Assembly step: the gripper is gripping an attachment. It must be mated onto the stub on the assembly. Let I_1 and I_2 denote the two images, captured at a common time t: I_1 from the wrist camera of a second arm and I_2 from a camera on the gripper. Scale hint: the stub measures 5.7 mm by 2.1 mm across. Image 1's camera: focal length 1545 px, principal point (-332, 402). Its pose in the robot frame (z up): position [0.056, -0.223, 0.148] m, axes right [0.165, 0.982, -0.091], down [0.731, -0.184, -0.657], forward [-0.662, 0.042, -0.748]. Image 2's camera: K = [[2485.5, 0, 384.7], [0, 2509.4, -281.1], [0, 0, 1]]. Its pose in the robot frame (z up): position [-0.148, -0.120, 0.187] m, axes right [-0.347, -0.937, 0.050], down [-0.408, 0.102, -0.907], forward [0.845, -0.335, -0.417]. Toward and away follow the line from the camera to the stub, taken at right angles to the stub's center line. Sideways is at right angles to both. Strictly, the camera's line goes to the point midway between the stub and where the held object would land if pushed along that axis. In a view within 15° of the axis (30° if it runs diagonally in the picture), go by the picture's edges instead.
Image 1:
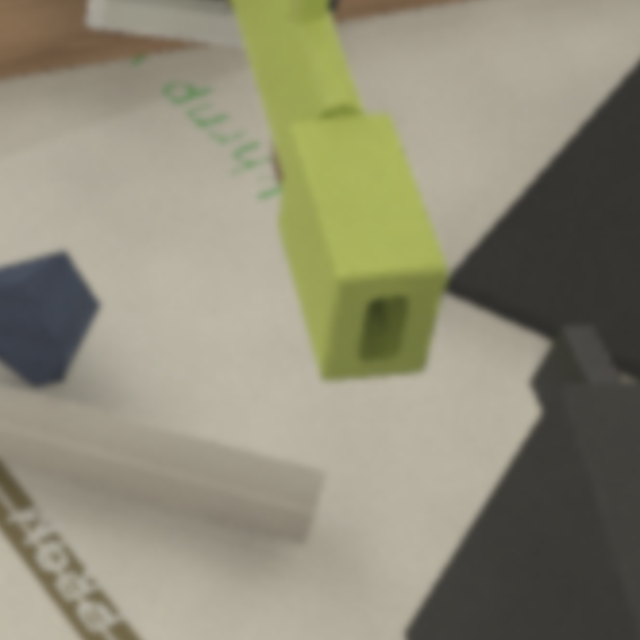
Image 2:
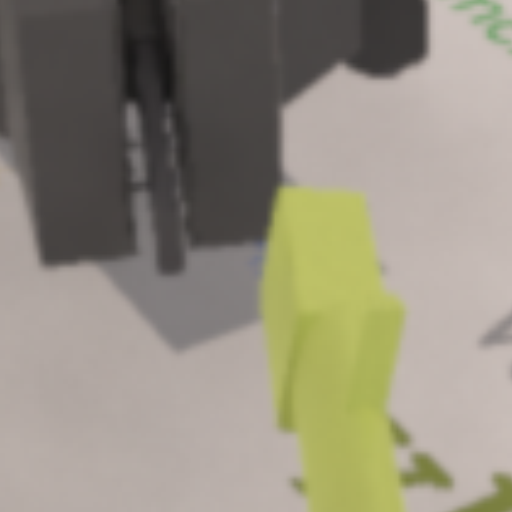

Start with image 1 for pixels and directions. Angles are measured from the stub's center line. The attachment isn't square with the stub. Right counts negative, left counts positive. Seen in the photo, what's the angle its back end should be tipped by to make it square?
2°

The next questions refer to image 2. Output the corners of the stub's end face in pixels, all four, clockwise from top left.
(153, 214), (181, 211), (185, 273), (157, 276)

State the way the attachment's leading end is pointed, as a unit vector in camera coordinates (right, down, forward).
[-0.13, -0.41, 0.90]

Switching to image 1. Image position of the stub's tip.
(560, 356)

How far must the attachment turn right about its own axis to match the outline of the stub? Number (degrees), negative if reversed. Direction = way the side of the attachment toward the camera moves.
11

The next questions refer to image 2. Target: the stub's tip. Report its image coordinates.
(169, 244)

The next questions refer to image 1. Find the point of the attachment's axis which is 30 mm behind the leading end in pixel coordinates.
(289, 44)

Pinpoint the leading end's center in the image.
(383, 329)

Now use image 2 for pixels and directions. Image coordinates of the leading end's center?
(311, 243)

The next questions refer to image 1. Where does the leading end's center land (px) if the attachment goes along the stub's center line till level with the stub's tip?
(392, 353)

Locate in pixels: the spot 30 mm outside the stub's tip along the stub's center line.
(419, 68)

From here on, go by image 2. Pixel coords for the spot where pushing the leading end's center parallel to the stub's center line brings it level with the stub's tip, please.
(307, 226)
